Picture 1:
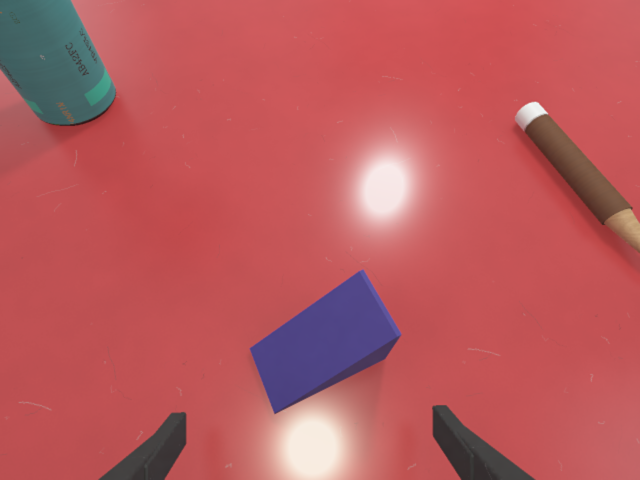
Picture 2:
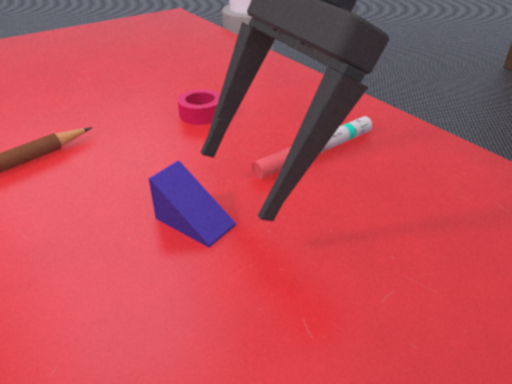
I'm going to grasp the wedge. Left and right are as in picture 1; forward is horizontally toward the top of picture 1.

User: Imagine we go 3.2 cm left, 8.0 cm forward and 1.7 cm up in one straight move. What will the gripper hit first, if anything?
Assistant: The wedge
